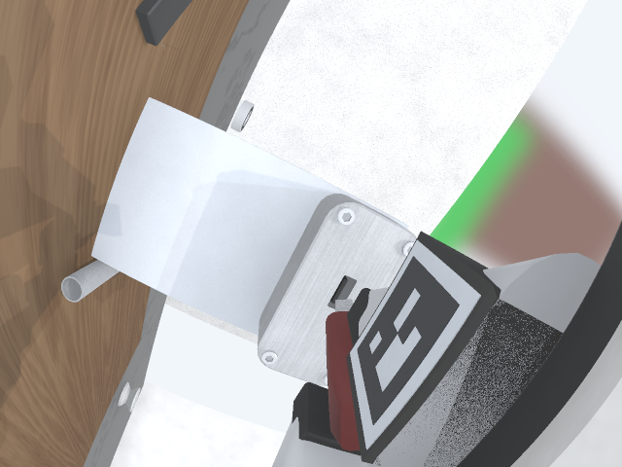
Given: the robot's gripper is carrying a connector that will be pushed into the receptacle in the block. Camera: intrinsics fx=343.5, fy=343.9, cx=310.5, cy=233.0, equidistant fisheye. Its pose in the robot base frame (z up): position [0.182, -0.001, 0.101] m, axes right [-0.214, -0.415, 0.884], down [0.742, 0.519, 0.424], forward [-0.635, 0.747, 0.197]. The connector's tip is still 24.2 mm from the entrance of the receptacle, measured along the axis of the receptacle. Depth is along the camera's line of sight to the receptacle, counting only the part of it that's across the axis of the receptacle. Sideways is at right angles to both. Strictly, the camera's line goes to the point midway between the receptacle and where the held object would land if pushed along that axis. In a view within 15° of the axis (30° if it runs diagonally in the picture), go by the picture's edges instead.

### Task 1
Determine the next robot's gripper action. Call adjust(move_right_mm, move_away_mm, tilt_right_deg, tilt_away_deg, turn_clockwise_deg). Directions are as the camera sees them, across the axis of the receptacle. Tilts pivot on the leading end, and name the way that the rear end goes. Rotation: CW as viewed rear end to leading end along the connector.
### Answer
adjust(2.7, 4.6, 5, 3, 29)
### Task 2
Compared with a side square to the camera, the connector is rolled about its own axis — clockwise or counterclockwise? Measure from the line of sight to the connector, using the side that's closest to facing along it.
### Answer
clockwise
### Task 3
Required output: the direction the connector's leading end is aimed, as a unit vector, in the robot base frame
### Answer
[-0.78, 0.61, 0.10]
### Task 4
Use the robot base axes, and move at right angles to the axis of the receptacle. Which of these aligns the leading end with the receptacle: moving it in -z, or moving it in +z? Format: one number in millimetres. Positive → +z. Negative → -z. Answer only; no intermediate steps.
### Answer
5.2
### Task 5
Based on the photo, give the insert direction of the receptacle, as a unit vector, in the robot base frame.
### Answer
[-0.77, 0.64, 0.00]
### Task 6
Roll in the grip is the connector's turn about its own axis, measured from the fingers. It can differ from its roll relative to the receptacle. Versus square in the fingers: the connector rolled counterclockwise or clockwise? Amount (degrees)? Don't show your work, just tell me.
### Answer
counterclockwise, 28 degrees
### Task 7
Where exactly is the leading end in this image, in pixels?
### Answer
[343, 319]
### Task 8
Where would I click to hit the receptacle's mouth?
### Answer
[342, 293]
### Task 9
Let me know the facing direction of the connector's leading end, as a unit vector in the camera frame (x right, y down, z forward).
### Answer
[0.01, -0.22, 0.98]
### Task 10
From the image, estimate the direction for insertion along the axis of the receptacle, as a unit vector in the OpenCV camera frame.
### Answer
[-0.10, -0.24, 0.97]
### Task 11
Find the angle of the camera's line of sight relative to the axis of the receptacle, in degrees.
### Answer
26 degrees
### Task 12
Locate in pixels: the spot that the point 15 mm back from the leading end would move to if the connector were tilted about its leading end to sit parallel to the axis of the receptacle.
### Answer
[355, 349]
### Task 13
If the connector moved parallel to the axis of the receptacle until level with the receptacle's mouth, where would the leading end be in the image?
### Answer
[330, 285]
